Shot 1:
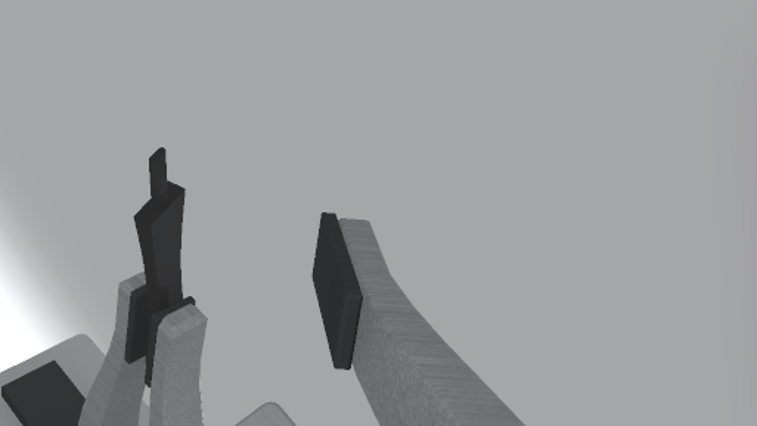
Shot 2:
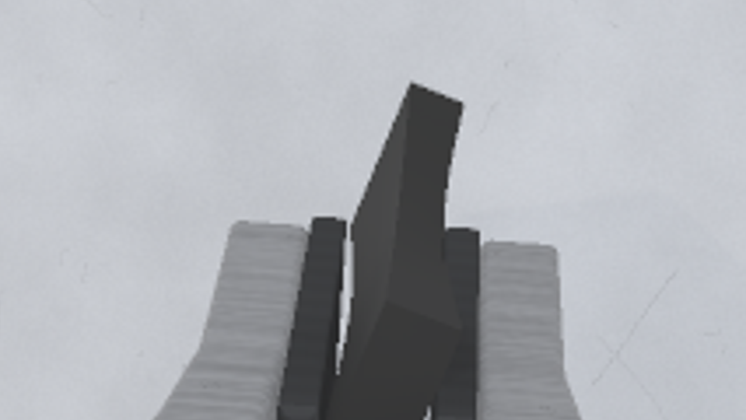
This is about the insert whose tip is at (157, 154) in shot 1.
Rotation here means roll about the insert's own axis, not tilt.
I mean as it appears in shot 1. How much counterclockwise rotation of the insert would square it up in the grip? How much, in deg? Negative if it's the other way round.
-17.7

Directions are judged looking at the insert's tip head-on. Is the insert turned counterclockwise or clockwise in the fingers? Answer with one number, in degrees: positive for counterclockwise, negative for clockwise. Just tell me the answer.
17.7

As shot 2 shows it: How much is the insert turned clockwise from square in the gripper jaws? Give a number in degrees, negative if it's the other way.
17.7
